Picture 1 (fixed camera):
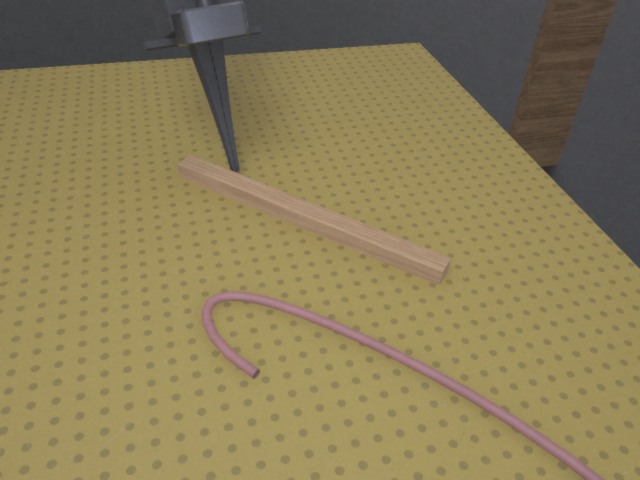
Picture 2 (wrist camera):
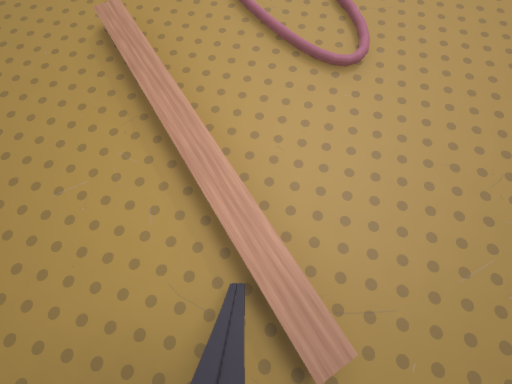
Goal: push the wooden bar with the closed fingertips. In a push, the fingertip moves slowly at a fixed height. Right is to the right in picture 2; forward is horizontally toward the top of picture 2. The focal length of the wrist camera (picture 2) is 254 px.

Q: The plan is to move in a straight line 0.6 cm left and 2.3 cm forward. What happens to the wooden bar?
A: It slides along with almost no turn.

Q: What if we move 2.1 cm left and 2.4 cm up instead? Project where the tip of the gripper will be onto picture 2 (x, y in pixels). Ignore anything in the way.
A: (166, 287)
